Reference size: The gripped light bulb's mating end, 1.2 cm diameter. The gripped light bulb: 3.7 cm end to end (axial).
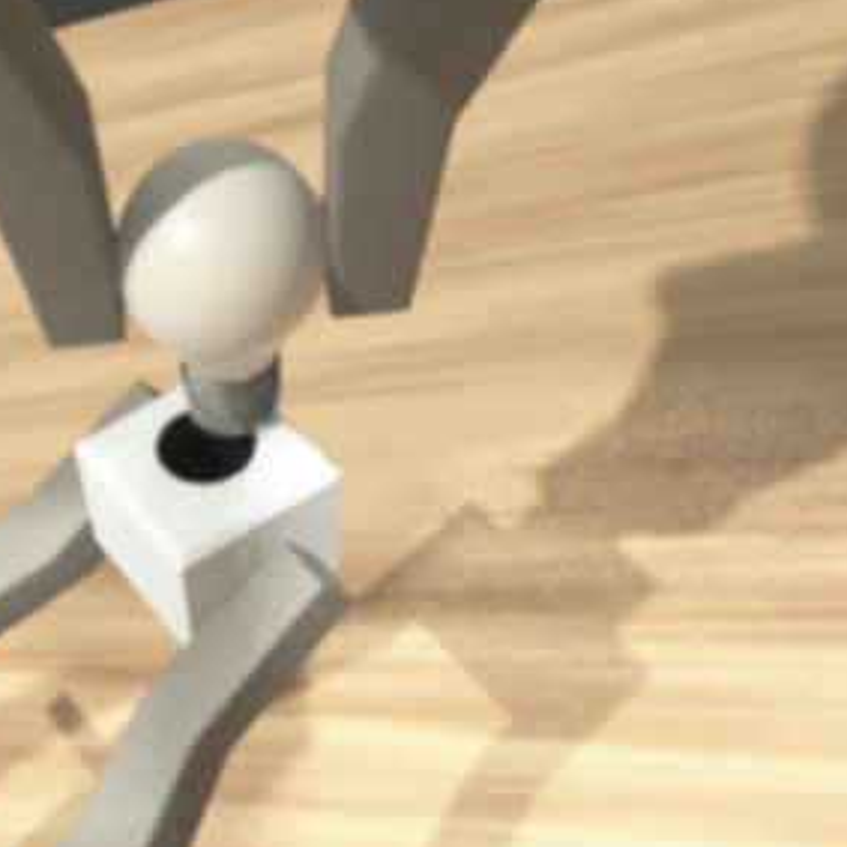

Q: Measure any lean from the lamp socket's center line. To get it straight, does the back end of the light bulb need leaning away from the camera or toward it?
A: Away from the camera
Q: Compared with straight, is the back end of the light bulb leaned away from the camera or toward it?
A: Toward the camera
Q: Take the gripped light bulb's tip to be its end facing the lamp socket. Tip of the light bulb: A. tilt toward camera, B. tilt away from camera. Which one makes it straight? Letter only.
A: A
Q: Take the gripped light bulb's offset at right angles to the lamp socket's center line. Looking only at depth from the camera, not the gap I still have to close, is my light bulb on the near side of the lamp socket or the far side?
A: It's on the far side.
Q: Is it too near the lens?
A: No
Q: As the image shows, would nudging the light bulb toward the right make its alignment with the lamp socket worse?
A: Yes
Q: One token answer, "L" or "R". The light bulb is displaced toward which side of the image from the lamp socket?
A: R
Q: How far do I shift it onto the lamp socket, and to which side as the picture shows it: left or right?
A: 3.8 mm to the left
